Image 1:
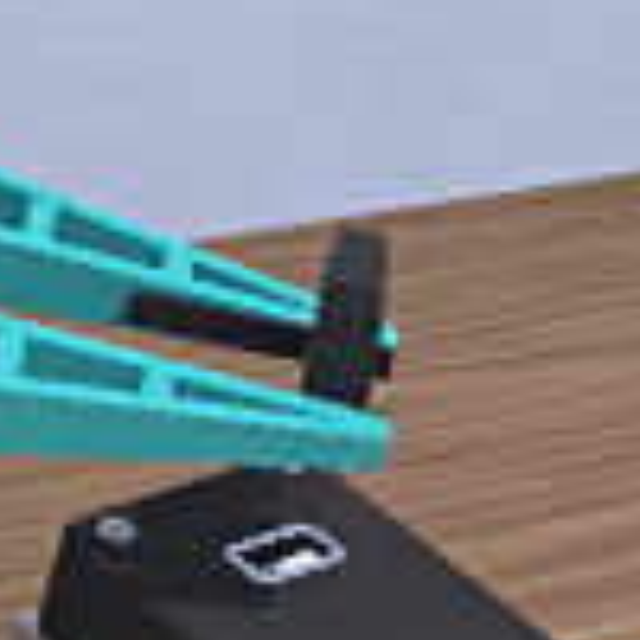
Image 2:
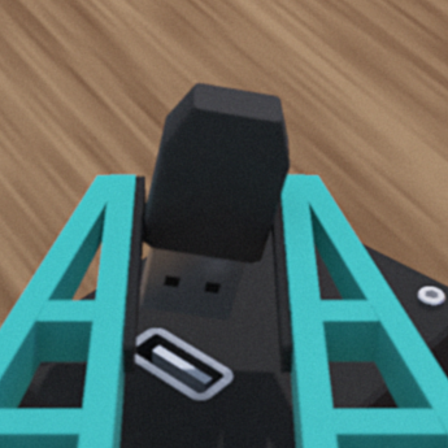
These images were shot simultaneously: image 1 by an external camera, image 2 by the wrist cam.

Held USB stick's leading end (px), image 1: (313, 486)
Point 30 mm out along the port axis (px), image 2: (186, 178)
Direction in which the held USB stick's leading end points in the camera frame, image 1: [-0.18, 0.85, 0.50]
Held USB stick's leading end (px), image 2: (184, 302)
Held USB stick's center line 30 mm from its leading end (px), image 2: (231, 126)
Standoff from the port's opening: 9.9 mm
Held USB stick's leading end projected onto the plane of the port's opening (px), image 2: (181, 360)
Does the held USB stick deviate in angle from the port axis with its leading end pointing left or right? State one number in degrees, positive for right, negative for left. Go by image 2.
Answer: -9
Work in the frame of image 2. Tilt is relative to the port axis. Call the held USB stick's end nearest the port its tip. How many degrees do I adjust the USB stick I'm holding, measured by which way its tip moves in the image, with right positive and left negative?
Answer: 9°
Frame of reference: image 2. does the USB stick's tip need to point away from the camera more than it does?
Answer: no
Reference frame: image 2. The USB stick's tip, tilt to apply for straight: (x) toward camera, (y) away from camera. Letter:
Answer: x
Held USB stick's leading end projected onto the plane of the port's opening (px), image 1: (290, 557)
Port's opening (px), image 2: (177, 363)
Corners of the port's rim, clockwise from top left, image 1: (233, 553), (306, 528), (337, 552), (264, 578)
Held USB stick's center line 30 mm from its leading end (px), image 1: (356, 283)
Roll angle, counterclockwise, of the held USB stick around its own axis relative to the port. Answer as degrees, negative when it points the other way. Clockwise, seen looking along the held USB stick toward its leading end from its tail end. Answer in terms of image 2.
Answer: 41
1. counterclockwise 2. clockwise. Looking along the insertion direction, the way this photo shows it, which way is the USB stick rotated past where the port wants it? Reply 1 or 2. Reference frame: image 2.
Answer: 1
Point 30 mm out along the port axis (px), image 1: (357, 338)
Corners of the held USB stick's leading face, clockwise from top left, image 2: (140, 284), (228, 297), (228, 322), (138, 308)
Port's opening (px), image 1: (285, 553)
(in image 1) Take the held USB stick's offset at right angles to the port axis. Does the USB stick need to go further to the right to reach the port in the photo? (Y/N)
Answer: N
